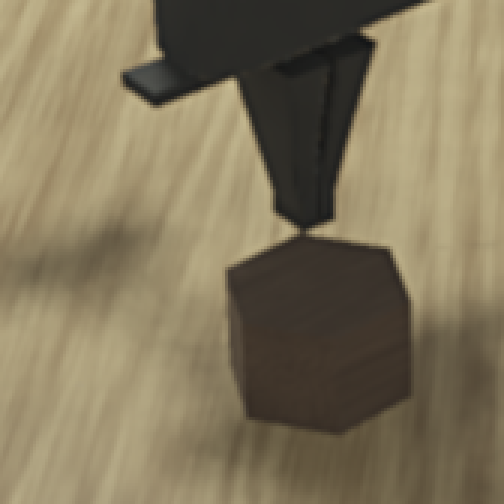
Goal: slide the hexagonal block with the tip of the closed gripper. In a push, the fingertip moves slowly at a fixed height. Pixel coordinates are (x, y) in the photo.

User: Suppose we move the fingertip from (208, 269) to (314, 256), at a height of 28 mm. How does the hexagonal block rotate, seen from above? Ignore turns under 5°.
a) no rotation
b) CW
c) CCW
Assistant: b
